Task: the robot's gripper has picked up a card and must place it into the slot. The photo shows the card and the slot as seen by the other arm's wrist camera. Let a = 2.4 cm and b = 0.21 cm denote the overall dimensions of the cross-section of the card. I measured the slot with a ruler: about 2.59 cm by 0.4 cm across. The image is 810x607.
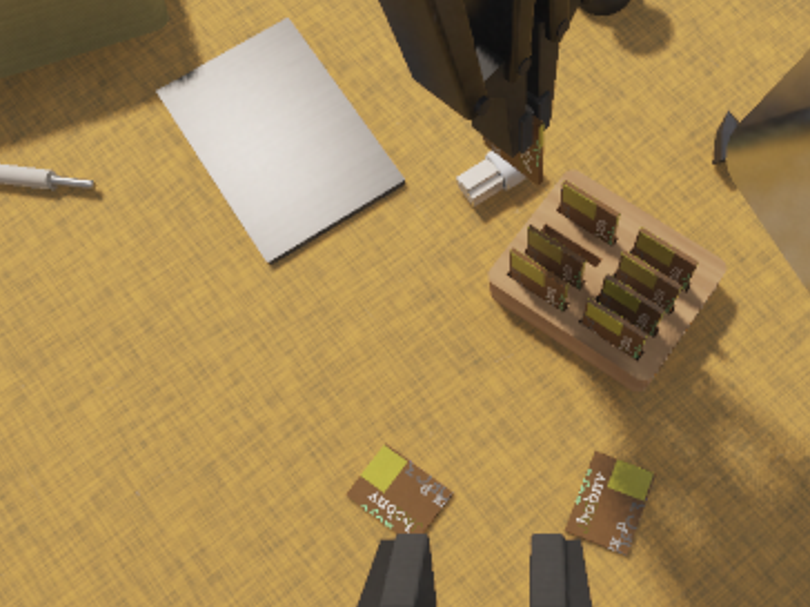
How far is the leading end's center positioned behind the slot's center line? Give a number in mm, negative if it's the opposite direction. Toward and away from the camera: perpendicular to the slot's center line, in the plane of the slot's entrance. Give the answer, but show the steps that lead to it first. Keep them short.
Leading end at (512, 163), slot at (570, 245)
Gap along the axis ≈ 39.2 mm
Pushed straight in, it lands at (514, 221)
Its miss has a component of 22.5 px away from the viewer
Scale that way ≈ 2.39 px/mm
Offset = 22.5 / 2.39 = 9.4 mm
Final answer: 9.4
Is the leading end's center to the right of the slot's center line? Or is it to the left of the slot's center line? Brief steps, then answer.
Leading end at (512, 163), slot at (570, 245)
Gap along the axis ≈ 39.2 mm
Pushed straight in, it lands at (514, 221)
Its miss has a component of 57.2 px to the left
Scale that way ≈ 2.62 px/mm
Offset = 57.2 / 2.62 = 21.8 mm
Final answer: left
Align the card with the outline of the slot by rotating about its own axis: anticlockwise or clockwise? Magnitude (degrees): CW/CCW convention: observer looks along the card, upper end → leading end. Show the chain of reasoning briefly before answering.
Across its leading end, its midline runs from (485, 143) to (540, 184)
Matched to the slot, that would run from (483, 145) to (542, 181)
So it's rolled about 6° clockwise
Final answer: 6 degrees anticlockwise
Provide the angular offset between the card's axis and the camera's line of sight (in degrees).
32
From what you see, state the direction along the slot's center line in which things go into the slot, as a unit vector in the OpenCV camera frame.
[0.02, 0.24, 0.97]
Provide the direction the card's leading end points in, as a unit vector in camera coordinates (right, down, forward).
[0.02, 0.24, 0.97]
